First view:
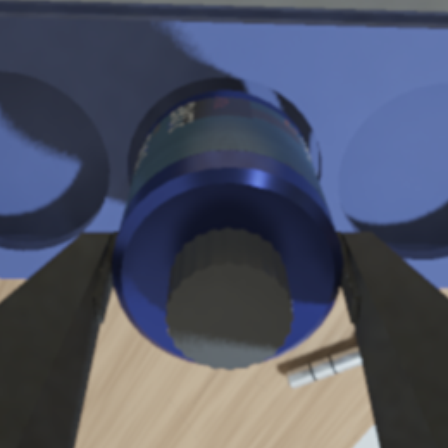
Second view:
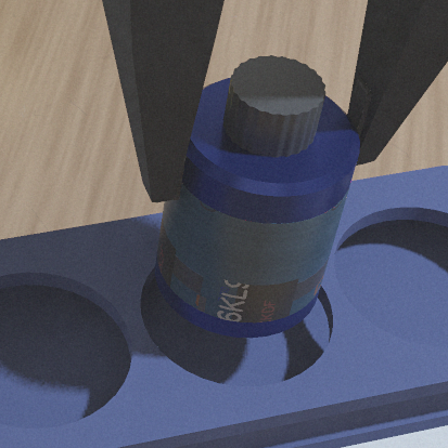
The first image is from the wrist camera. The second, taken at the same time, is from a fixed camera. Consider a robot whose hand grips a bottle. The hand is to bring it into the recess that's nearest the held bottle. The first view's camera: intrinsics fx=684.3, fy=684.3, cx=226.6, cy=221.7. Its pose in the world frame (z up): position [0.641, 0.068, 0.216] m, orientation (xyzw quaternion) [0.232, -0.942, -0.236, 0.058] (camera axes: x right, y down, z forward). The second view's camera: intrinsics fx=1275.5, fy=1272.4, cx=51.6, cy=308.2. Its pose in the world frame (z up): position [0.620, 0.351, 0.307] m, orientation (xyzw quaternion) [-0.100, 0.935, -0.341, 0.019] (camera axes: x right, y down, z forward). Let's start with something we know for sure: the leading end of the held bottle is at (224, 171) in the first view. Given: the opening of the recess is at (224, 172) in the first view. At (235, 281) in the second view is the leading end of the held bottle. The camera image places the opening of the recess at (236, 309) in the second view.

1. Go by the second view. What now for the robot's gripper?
Swing the bottle's tail end 2° nearer to the camera, pivoting on its leading end. Move the bottle 2.9 mm nearer to the camera. Then push it straight in.
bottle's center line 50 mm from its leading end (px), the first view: (227, 276)
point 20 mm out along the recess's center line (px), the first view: (224, 207)
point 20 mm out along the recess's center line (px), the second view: (248, 257)
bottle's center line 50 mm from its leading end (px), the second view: (268, 131)
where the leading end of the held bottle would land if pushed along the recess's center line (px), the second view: (231, 299)
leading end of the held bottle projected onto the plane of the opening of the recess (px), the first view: (224, 160)

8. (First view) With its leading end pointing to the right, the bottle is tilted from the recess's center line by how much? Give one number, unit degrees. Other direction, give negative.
-1
